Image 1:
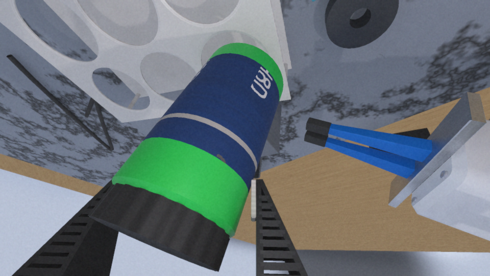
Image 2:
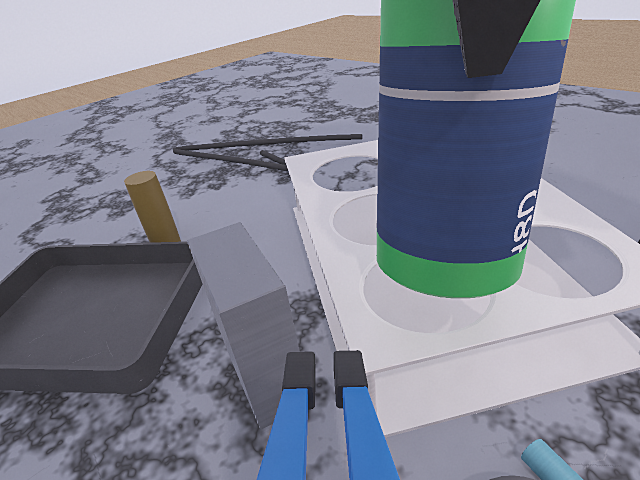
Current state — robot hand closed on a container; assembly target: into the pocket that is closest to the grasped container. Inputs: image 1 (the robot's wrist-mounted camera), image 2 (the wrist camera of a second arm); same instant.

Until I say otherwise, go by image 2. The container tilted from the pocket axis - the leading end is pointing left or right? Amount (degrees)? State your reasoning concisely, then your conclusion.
Leading end at (445, 262)
50 mm back along its center line: (458, 137)
If it were straight, that would be at (455, 145)
The difference has a component of 3.8 px right
At about 3.06 px/mm, that's 3.8 / 3.06 = 1.2 mm
Its tail end leans asin(1.2 / 50) = 1° that way, so its leading end points left
Answer: left, 1 degree
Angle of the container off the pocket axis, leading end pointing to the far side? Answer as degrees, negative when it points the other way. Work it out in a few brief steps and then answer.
Leading end at (445, 262)
50 mm back along its center line: (458, 137)
If it were straight, that would be at (455, 145)
The difference has a component of 10.0 px to the far side
At about 1.15 px/mm, that's 10.0 / 1.15 = 8.7 mm
Its tail end leans asin(8.7 / 50) = 10° that way, so its leading end points to the near side
Answer: -10
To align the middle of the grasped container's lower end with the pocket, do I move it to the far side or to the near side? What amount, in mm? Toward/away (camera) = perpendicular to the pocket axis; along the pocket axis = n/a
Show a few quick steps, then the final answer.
Image 2: leading end at (445, 262), pocket at (425, 284)
Image 1: leading end at (245, 80), pocket at (235, 67)
Let g be the gap along the axis, d the offset away from image 2's camera, and s the offset to the right in image 2
s ≈ 8.0 mm
In image 2 it looks 9.3 mm out along the axis: 0.75 g + 0.66 d - 0.02 s = 9.3
In image 1 it looks 9.5 mm across the axis (right is positive): -0.99 d - 0.16 s = 9.5
Solving: g = 22.2 mm, d = -10.9 mm
Answer: far side, 10.9 mm
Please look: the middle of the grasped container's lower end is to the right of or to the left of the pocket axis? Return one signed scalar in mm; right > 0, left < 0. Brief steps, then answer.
Leading end at (445, 262), pocket at (425, 284)
Gap along the axis ≈ 22.2 mm
Pushed straight in, it lands at (442, 302)
Its miss has a component of 18.6 px right
Scale that way ≈ 2.32 px/mm
Offset = 18.6 / 2.32 = 8.0 mm
Answer: 8.0
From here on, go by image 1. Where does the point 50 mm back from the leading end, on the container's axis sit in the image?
(218, 130)
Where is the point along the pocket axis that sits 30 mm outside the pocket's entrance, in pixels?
(227, 92)
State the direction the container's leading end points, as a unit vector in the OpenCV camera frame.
[0.31, -0.75, 0.59]
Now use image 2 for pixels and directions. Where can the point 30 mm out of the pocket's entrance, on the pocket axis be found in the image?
(427, 230)
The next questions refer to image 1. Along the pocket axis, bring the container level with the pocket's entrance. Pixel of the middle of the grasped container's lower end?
(249, 62)
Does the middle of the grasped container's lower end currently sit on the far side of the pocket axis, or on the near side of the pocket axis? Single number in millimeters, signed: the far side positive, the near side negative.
-9.2
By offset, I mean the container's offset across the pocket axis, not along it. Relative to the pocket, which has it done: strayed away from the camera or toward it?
toward
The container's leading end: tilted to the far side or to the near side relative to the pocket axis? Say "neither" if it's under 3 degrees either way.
neither
